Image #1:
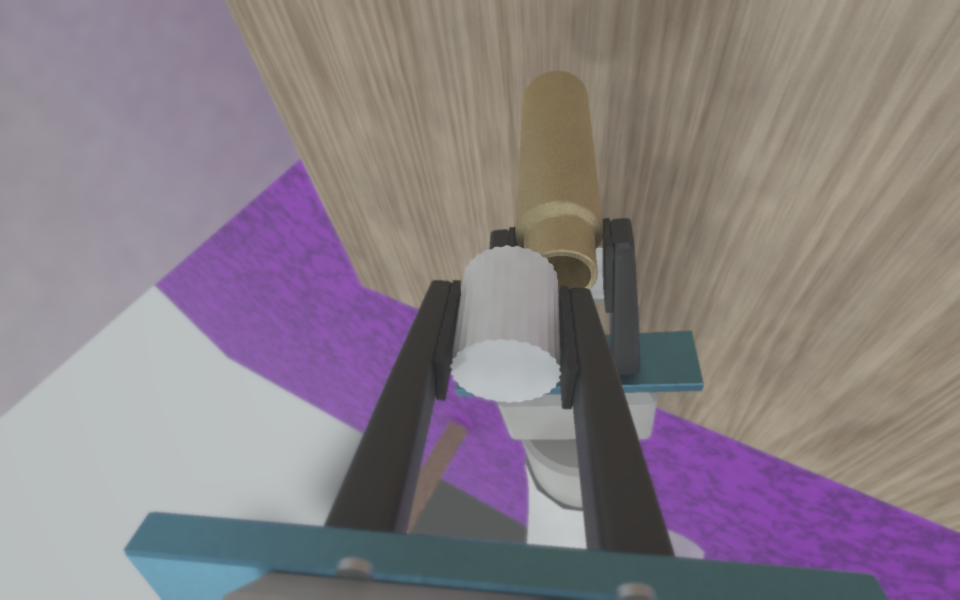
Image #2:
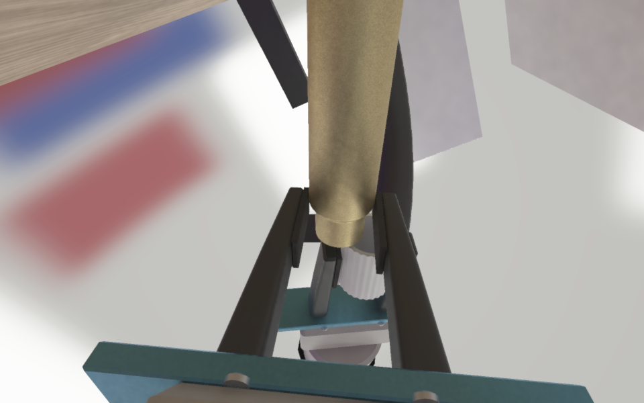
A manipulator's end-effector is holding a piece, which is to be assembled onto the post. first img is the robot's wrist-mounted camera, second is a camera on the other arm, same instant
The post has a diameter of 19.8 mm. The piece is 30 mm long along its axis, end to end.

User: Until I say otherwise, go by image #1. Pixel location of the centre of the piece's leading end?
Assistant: (510, 281)
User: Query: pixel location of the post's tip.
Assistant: (560, 277)
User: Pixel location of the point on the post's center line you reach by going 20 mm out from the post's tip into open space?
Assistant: (561, 338)
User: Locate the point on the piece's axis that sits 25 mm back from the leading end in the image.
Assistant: (506, 356)
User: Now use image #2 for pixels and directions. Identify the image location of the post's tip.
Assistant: (339, 230)
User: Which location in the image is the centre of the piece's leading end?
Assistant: (371, 233)
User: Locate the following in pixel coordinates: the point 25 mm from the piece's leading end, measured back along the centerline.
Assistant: (364, 270)
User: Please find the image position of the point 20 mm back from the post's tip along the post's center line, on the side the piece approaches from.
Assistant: (337, 263)
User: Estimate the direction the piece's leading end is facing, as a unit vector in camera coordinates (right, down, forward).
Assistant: [0.02, -0.75, -0.66]
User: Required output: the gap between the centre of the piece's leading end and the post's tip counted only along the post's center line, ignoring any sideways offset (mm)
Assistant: 0.9 mm
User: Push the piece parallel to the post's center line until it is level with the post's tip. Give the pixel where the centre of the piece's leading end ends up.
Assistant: (371, 231)
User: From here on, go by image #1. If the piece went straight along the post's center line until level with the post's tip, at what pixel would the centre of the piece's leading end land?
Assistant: (510, 278)
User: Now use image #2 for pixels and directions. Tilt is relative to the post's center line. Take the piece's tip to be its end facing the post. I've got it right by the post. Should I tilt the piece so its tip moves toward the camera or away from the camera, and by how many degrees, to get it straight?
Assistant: Tip away from the camera, 3°
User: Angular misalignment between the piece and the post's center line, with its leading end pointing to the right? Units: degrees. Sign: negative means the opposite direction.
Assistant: 1
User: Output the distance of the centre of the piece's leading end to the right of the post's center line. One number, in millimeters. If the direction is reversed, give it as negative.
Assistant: 13.2
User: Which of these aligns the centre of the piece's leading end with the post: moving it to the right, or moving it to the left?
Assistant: Left
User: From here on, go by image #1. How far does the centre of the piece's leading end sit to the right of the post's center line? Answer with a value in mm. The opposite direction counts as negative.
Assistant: -13.2
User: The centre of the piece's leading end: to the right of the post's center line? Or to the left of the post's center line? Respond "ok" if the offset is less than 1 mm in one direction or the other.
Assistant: Left
